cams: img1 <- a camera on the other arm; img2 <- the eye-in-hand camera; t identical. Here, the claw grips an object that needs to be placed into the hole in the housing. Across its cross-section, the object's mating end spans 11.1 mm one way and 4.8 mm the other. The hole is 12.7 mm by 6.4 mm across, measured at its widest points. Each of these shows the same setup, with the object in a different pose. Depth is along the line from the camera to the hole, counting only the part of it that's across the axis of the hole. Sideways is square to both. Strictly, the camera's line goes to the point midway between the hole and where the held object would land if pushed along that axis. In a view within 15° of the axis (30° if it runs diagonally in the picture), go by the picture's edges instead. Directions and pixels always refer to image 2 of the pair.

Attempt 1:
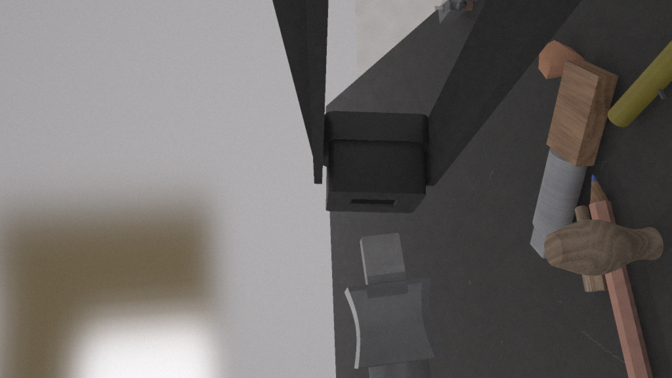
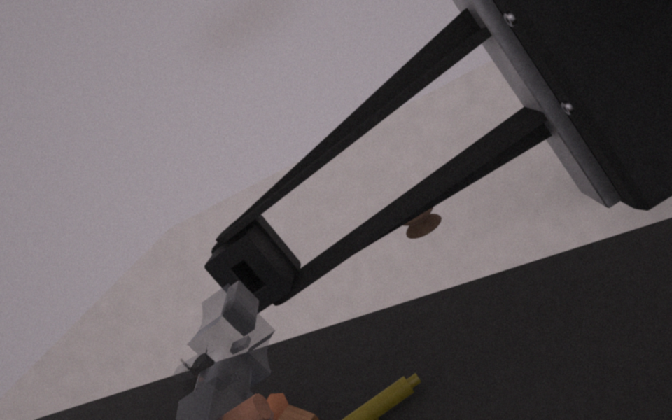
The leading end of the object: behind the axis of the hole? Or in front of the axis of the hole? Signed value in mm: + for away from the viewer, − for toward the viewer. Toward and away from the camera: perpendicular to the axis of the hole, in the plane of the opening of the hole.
1.2
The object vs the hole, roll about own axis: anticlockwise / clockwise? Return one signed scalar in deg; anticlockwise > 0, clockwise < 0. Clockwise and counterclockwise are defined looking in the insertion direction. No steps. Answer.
0
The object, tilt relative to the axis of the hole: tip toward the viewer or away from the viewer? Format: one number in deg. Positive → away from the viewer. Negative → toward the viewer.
-3
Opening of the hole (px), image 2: [247, 278]
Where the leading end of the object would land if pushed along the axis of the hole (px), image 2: [249, 282]

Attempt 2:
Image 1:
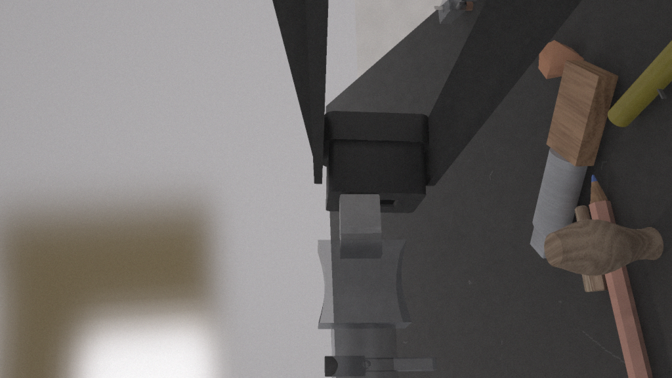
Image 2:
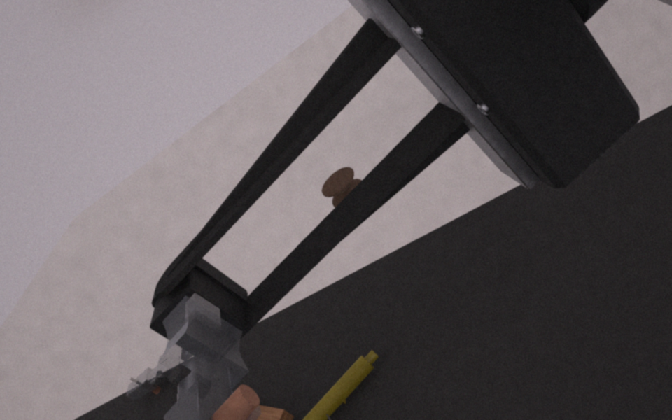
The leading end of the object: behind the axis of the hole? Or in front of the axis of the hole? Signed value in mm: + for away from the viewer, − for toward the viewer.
-9.8
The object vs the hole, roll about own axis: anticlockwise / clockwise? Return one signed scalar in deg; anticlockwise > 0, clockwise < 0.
1
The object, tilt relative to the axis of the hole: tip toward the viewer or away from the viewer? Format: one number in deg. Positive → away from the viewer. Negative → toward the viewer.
3
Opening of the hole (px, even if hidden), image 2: [198, 327]
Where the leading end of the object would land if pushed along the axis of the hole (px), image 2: [202, 304]

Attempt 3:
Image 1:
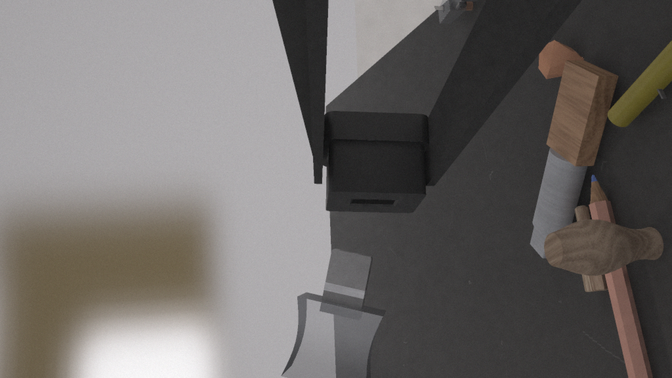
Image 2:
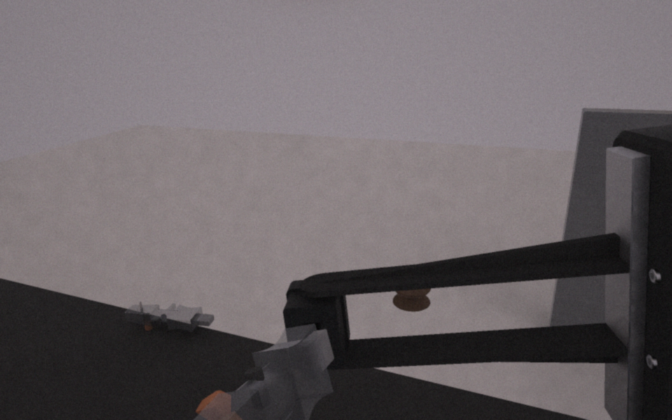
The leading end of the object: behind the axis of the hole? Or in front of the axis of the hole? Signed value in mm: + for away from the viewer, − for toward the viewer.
-8.7
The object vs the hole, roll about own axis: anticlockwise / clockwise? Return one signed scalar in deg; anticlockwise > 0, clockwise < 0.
12
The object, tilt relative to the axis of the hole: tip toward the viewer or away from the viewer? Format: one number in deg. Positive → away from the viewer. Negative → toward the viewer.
5
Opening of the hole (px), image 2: [313, 338]
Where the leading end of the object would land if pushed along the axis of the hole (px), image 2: [329, 322]

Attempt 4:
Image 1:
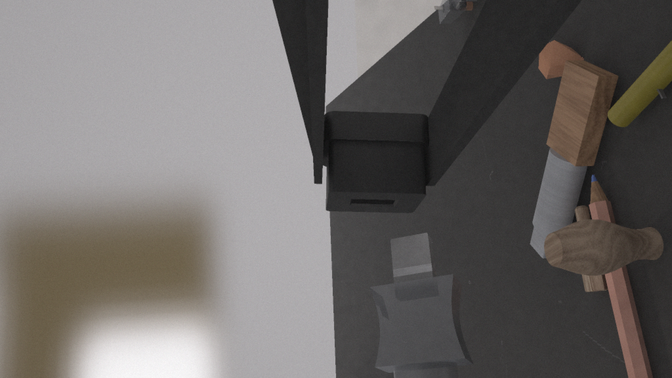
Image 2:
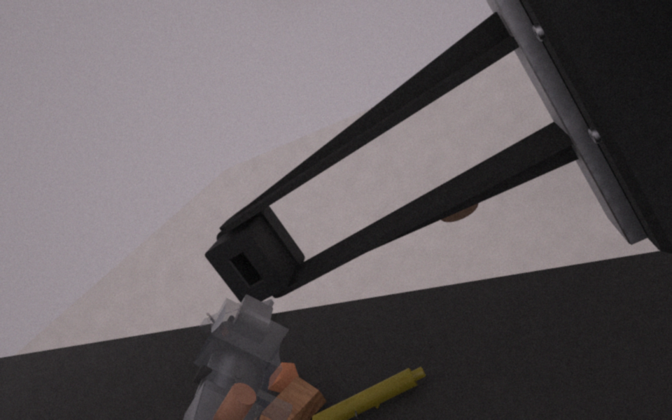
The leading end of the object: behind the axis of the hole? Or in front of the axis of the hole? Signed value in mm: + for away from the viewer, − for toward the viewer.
3.1
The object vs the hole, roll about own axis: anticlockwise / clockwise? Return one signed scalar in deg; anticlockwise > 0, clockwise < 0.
26
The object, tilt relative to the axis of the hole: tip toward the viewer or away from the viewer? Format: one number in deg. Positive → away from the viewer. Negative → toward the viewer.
8
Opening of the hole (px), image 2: [246, 270]
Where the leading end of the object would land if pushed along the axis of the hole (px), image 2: [265, 290]

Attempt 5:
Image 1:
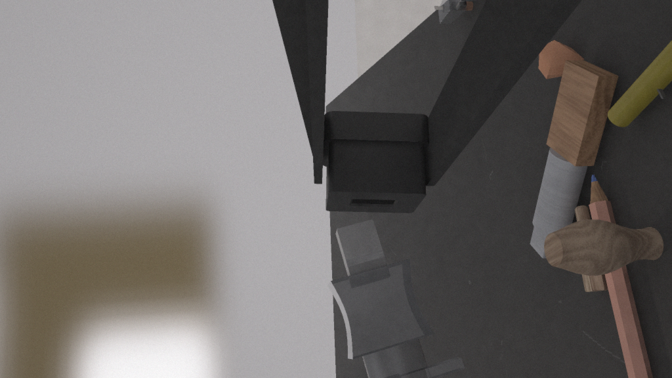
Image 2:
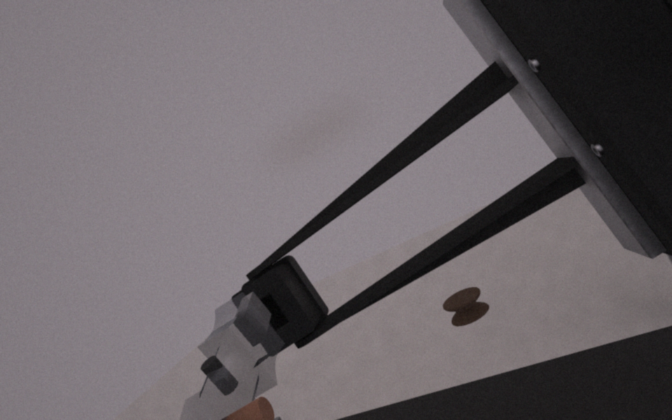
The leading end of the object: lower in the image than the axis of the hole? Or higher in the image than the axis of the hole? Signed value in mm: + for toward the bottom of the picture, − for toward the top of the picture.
-4.5
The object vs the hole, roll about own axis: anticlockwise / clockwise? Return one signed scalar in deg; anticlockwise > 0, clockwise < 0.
-2
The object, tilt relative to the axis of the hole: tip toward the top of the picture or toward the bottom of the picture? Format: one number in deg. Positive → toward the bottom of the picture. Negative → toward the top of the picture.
-15
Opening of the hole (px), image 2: [272, 313]
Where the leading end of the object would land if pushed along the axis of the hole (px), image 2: [262, 300]

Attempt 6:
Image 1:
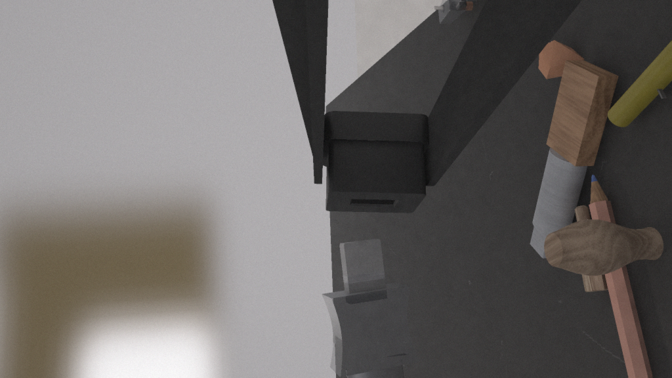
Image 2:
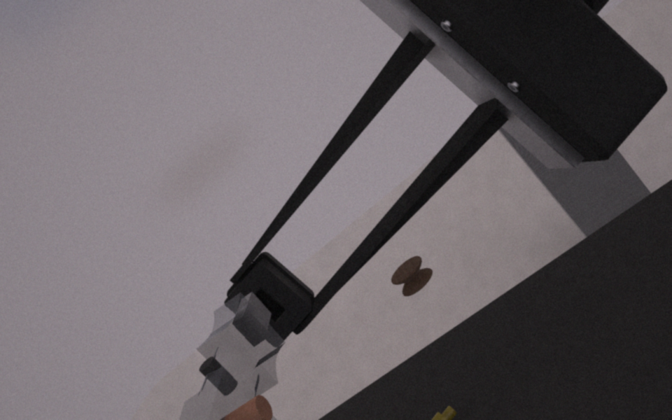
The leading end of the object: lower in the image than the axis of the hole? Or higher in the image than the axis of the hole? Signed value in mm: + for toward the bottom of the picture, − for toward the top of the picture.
-2.8
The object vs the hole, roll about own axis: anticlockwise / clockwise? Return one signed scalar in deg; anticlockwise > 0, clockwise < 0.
-11
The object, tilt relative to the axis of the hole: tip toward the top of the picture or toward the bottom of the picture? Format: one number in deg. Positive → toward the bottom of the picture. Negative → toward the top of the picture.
-16
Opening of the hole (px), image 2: [268, 305]
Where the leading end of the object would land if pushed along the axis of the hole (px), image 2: [259, 298]
